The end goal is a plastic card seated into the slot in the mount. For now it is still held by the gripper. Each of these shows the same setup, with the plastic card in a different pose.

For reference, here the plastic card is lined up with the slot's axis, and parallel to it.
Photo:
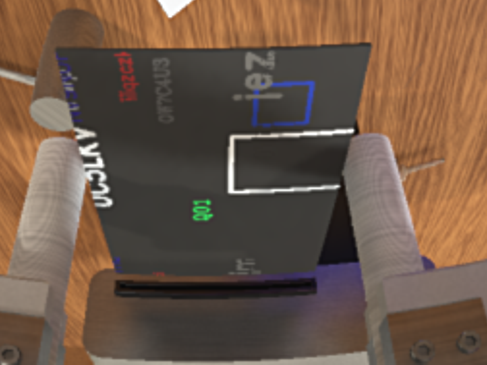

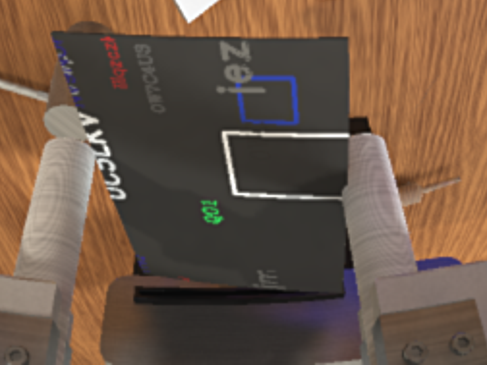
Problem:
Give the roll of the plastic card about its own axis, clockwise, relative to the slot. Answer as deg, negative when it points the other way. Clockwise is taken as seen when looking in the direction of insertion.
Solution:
13

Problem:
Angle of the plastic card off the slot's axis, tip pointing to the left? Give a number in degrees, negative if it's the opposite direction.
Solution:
-7

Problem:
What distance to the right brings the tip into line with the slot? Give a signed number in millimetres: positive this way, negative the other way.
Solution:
0.0

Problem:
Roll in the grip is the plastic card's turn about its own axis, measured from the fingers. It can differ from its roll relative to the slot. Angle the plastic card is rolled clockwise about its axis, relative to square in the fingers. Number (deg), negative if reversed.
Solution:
13
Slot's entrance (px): [240, 292]
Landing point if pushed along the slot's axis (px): [240, 292]
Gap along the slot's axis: 4.4 mm

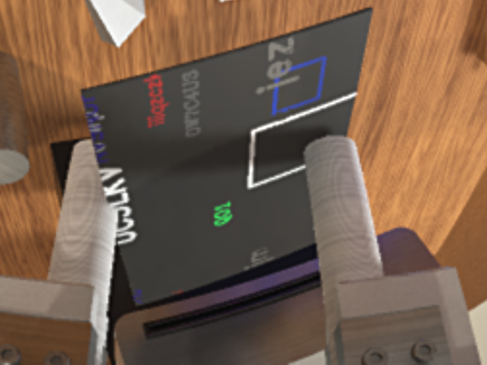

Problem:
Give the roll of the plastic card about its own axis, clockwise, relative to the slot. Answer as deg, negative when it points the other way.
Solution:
-1

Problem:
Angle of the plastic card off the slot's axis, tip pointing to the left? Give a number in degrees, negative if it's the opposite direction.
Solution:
-6

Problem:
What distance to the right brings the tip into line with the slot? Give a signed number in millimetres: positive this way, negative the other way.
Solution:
5.3

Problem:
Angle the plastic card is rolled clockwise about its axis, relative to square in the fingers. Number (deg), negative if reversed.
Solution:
-22
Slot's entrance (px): [241, 302]
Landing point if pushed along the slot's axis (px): [225, 294]
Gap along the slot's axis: 13.2 mm
